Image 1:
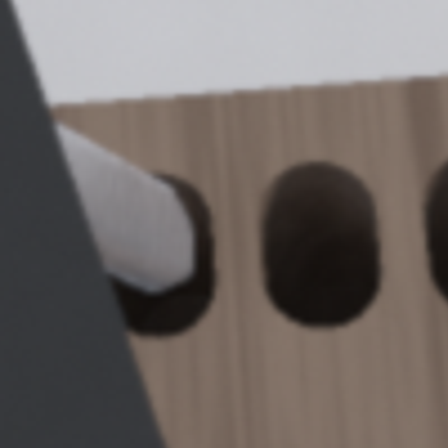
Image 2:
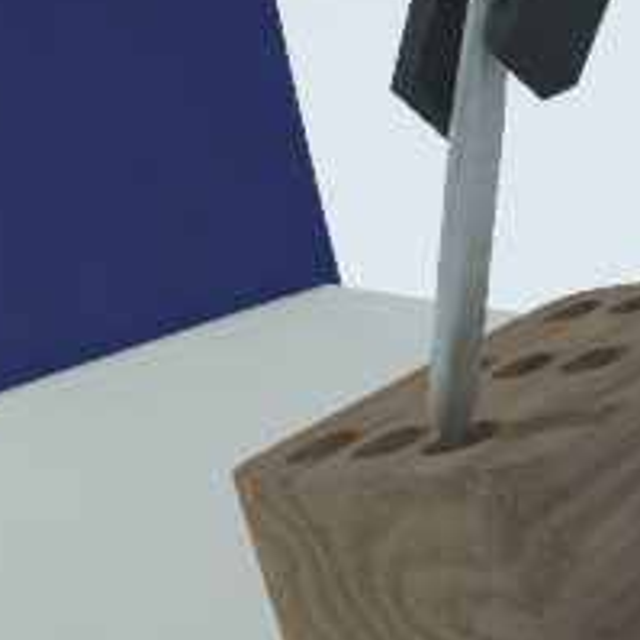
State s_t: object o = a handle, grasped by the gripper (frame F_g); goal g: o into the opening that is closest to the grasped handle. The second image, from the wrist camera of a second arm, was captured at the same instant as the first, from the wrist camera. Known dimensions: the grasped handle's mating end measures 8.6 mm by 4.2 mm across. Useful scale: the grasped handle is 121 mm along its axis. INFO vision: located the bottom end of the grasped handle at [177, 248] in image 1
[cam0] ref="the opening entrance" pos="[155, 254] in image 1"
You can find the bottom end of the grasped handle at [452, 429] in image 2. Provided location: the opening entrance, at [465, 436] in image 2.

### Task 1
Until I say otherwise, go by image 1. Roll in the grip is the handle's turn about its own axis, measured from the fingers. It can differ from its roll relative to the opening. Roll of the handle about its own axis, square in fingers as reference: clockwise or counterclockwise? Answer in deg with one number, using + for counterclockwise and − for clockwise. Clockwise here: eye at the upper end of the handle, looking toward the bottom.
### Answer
0
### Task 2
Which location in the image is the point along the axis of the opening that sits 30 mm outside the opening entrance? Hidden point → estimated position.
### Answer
[115, 124]
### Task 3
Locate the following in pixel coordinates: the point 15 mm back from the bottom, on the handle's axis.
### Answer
[86, 200]
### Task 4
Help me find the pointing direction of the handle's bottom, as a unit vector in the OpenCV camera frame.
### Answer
[0.55, 0.32, 0.77]
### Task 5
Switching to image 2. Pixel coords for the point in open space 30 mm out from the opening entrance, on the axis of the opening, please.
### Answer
[409, 211]
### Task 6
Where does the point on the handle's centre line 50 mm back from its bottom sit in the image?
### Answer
[485, 50]
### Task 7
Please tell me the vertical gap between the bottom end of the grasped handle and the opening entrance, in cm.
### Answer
0.1 cm
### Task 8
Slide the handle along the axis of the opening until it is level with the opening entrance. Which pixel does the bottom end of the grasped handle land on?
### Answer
[454, 437]
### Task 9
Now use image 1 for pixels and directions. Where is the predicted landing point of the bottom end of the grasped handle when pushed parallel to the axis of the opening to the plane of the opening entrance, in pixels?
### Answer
[179, 252]
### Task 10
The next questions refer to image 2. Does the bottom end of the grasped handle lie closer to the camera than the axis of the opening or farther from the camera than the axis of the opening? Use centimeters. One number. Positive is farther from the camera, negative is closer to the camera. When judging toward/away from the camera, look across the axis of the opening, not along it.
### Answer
0.1
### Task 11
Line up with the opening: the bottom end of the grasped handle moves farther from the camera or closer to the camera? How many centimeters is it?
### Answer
Closer, 0.1 cm
